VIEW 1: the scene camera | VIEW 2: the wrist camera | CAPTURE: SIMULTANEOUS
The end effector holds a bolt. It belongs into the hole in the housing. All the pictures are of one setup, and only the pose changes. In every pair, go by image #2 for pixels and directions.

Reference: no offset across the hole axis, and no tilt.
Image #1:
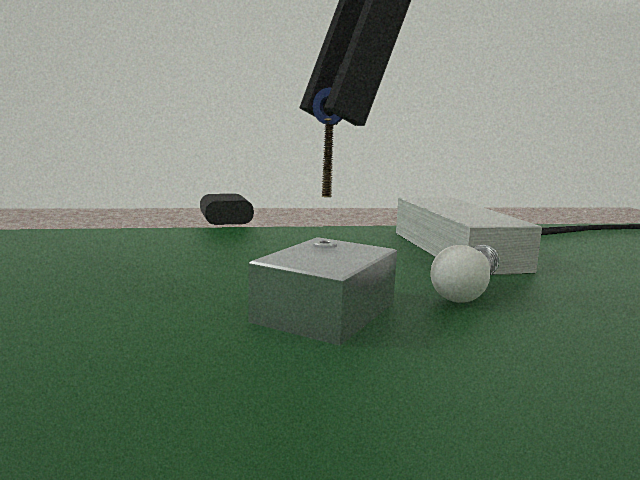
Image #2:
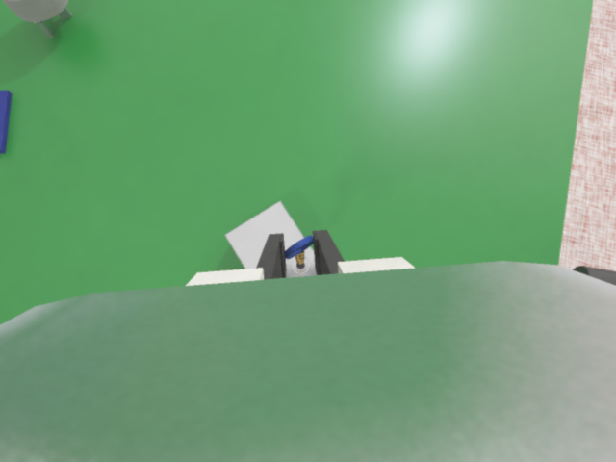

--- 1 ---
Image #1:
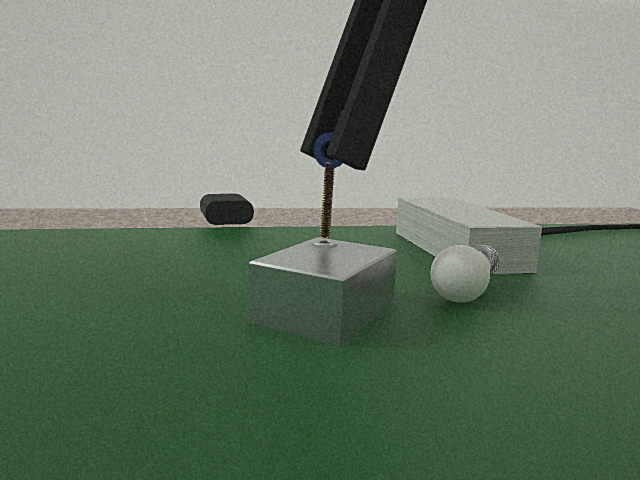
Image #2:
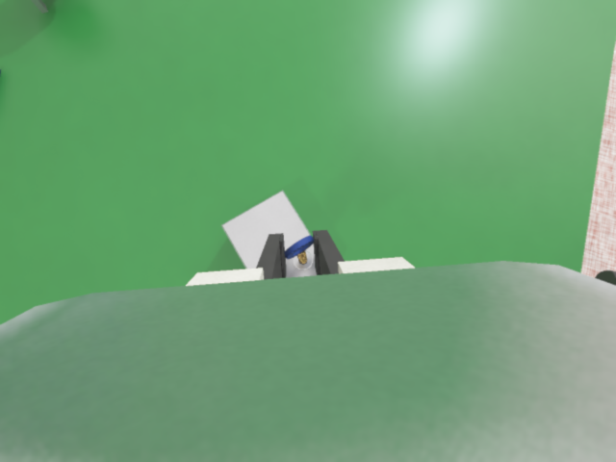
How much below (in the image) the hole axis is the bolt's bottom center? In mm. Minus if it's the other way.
0.0
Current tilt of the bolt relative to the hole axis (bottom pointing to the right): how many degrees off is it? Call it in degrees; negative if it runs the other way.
+2.2
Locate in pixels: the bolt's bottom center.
(302, 259)
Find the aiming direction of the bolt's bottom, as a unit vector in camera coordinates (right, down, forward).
[0.03, 0.21, 0.98]

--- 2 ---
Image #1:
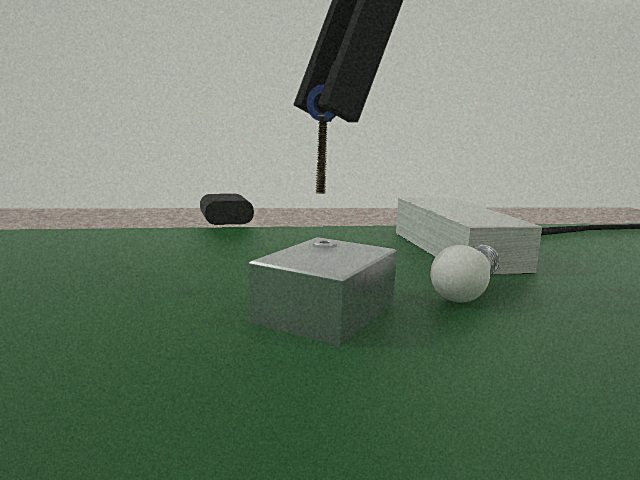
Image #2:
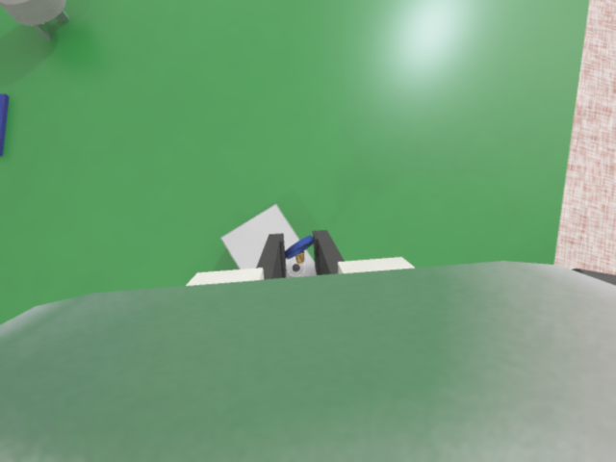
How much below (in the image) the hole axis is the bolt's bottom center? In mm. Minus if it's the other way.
-1.6
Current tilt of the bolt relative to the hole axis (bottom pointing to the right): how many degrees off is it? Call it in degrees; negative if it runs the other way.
0.0
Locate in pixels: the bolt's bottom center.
(300, 259)
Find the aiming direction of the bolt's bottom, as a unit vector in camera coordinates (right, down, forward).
[-0.01, 0.22, 0.98]

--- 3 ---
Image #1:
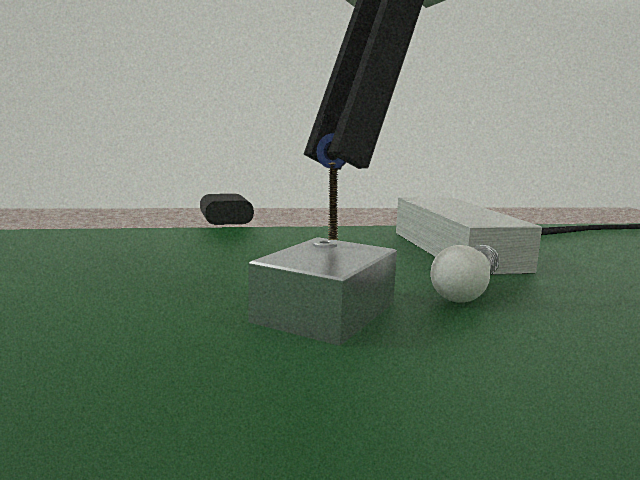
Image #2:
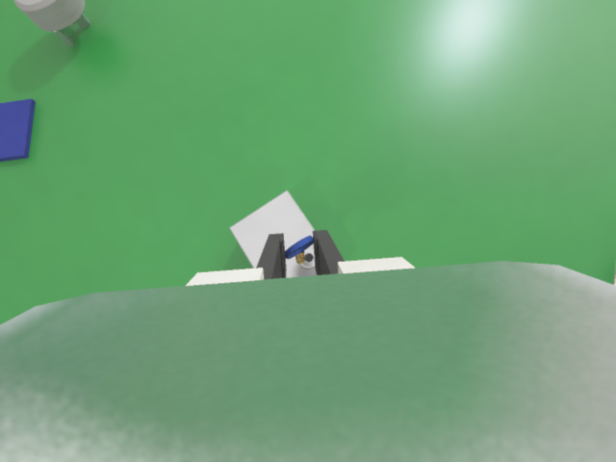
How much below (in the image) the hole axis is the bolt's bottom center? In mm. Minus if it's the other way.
+1.7
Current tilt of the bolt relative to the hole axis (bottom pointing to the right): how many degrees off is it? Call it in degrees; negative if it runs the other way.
-7.0
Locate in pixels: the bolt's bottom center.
(300, 259)
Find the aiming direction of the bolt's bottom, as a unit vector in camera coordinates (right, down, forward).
[-0.01, 0.22, 0.98]
